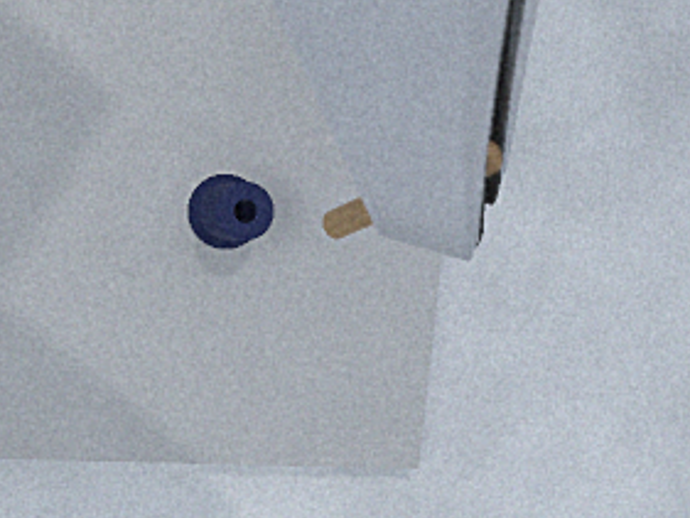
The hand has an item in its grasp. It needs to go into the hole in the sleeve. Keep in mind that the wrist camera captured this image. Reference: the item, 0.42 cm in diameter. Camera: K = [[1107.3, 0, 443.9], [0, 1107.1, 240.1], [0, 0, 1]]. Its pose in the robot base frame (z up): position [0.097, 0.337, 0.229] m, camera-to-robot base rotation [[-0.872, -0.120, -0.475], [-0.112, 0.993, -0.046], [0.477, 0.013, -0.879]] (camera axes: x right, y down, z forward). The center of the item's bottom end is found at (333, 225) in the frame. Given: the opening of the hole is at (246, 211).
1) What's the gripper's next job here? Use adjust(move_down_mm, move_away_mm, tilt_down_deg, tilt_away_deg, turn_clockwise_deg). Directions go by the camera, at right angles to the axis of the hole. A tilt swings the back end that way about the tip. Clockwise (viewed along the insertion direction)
adjust(-2.6, 9.4, 14, -11, 0)
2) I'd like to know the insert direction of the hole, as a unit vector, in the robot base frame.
[0.00, 0.00, -1.00]
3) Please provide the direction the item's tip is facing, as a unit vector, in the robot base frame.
[0.14, 0.26, -0.96]
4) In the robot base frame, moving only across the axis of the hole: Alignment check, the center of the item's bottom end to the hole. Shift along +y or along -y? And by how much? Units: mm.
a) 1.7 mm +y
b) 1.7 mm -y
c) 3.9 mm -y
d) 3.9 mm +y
c
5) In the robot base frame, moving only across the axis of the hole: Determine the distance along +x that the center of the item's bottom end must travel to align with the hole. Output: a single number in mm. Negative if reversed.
-8.9
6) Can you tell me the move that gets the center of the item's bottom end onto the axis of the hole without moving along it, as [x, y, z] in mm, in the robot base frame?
[-8.9, -3.9, 0.0]
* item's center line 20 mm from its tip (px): (418, 187)
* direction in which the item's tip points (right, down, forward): [-0.61, 0.23, 0.76]
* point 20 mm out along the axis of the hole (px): (281, 209)
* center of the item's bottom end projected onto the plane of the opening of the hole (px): (199, 225)
